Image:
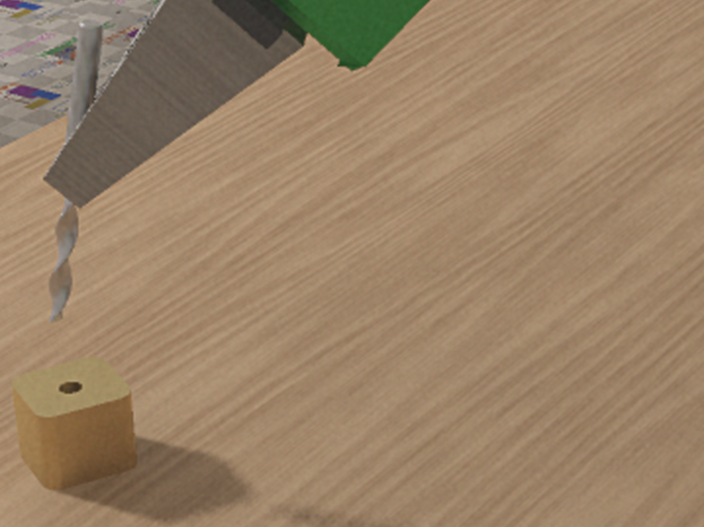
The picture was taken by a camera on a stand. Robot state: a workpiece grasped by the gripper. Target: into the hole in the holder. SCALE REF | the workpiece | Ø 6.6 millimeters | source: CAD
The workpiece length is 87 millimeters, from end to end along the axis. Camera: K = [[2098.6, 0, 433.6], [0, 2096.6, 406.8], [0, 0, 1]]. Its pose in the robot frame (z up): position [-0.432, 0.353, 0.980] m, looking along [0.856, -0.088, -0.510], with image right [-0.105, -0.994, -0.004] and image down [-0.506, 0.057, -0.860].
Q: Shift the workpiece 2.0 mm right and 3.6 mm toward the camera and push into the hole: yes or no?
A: No. Swing the workpiece's back end 12° left and 2° toward the camera, pivoting on its lower end. Then make that move, and push it straight in.
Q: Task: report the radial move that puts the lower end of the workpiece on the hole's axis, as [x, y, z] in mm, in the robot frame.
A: [-3.4, -2.3, 0.0]
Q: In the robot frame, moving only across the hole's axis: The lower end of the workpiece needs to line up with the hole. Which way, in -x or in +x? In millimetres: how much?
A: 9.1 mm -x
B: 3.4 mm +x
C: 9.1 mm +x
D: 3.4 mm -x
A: D
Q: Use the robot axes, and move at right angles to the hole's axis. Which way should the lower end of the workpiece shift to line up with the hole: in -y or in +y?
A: -y
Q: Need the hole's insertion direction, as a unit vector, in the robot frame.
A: [0.00, 0.00, -1.00]
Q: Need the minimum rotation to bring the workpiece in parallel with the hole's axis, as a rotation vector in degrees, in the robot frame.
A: [-11, -3, 0]
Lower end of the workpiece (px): (56, 318)
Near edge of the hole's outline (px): (71, 393)
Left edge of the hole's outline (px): (58, 388)
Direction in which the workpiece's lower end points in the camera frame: [-0.19, 0.88, 0.43]
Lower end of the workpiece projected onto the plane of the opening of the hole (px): (63, 382)
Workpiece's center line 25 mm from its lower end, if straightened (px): (47, 238)
